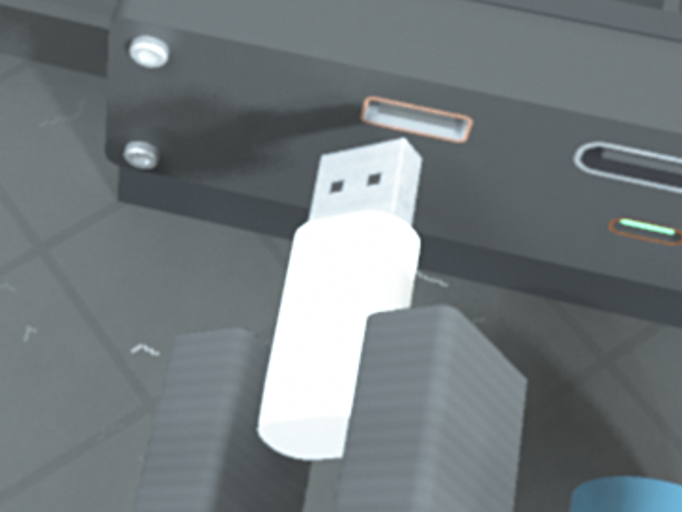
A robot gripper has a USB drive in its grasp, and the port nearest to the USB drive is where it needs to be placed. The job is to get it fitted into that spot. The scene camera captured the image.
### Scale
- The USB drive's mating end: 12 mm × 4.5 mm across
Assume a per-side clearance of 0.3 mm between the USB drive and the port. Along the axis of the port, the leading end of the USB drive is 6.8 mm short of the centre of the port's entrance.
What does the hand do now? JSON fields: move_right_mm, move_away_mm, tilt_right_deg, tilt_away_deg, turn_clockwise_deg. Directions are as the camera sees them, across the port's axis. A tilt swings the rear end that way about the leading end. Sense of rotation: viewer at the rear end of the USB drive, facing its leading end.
{"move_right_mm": 4.7, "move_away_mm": 0.3, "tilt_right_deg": 0, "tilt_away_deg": 3, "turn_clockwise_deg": 39}
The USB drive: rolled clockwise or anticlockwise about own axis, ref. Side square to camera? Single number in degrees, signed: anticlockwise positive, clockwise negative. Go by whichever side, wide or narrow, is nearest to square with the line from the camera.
36
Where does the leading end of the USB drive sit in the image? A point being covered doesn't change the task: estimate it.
[371, 156]
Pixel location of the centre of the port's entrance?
[415, 119]
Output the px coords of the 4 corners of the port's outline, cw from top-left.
[369, 98], [469, 119], [462, 140], [363, 119]
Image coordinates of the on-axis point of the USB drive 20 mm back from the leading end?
[347, 292]
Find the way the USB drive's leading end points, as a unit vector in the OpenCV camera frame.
[0.25, -0.75, 0.61]
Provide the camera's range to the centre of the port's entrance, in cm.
22.3 cm
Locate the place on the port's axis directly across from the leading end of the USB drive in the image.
[408, 164]
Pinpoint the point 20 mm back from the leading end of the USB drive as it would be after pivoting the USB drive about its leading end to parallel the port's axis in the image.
[346, 297]
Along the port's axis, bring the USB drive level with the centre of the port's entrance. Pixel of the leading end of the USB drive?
[379, 111]
